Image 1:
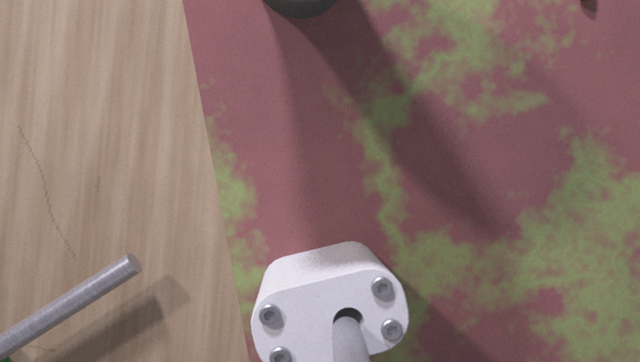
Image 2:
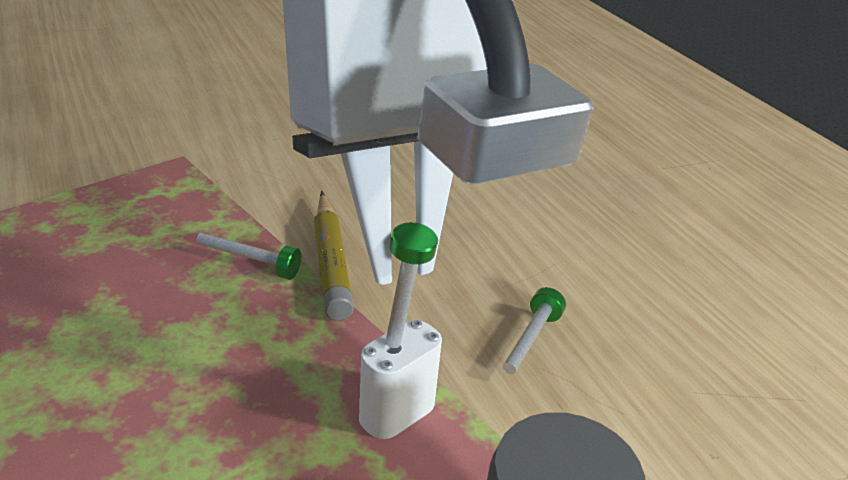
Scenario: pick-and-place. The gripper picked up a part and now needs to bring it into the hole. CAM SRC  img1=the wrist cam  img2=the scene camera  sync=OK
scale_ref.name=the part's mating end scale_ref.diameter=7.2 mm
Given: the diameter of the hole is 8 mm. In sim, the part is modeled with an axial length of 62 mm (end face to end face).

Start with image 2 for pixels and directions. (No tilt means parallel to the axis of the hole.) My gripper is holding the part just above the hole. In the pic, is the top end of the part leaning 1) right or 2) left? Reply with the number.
1
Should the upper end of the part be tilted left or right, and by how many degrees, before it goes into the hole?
Left, 6 degrees
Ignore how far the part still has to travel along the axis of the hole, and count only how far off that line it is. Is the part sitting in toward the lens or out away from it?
out
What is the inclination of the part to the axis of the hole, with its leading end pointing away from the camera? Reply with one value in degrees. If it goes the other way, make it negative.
+2
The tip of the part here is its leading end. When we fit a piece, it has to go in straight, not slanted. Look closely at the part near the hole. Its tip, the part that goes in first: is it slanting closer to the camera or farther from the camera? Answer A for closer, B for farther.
B
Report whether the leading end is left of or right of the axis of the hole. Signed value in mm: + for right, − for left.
-0.1
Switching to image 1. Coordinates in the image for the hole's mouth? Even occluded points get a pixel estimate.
(348, 322)
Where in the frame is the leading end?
(346, 331)
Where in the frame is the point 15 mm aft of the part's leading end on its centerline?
(349, 349)
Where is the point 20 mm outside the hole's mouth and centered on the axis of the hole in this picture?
(359, 354)
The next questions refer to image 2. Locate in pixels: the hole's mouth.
(393, 347)
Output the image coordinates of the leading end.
(393, 342)
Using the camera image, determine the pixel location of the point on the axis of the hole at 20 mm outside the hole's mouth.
(395, 314)
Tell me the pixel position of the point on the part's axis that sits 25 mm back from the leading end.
(401, 302)
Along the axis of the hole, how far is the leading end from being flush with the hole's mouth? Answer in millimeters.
1.9 mm
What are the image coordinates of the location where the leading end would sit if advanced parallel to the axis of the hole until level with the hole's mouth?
(392, 345)
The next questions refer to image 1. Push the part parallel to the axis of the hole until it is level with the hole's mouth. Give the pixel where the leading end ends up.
(345, 328)
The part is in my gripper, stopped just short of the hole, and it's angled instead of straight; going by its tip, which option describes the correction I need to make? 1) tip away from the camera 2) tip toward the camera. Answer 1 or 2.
2
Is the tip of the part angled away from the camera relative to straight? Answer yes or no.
yes
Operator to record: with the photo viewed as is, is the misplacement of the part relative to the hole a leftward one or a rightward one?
Leftward
